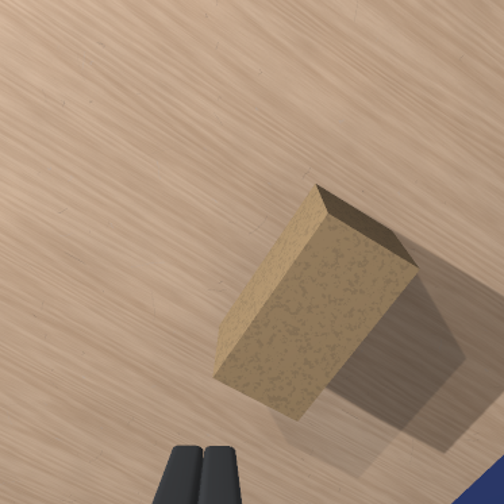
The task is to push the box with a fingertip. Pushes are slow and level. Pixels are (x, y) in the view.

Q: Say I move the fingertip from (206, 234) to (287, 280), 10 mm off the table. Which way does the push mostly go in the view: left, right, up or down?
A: right

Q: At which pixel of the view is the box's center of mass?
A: (306, 300)

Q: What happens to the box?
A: It slides along with almost no turn.
